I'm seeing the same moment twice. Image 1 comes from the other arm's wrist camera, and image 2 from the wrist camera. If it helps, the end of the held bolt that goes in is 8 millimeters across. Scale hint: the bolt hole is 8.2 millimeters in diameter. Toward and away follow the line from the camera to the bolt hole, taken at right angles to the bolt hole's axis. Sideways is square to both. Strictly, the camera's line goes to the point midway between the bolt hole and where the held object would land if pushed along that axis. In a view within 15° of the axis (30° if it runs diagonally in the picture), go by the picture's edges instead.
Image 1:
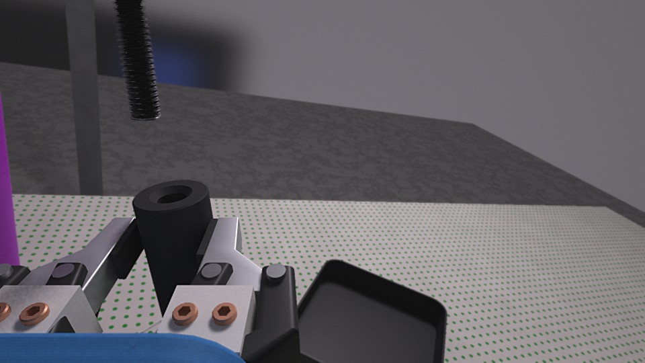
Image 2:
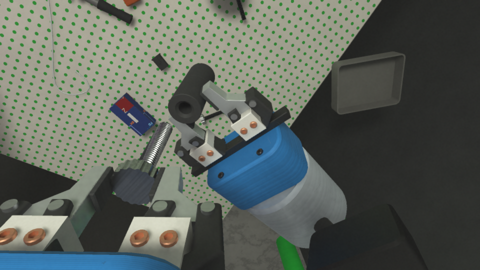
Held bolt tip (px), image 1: (146, 117)
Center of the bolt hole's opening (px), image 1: (171, 193)
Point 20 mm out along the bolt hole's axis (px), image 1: (156, 125)
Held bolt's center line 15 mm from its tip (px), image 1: (137, 59)
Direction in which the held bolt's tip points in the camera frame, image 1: [-0.05, 0.91, 0.41]
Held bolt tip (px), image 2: (165, 127)
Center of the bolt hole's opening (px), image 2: (184, 109)
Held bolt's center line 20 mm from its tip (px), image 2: (154, 148)
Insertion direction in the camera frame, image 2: [0.08, -0.55, 0.83]
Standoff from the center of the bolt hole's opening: 21.4 mm
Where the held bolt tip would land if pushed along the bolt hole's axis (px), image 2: (176, 109)
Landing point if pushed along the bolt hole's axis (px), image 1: (162, 189)
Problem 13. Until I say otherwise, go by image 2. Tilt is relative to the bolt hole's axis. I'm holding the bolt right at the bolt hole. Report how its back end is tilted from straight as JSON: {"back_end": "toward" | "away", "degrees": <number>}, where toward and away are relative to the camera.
{"back_end": "toward", "degrees": 4}
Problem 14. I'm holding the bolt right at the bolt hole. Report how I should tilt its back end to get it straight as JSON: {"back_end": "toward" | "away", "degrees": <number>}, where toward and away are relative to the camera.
{"back_end": "away", "degrees": 4}
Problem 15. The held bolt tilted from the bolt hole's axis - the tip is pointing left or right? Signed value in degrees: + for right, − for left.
-1
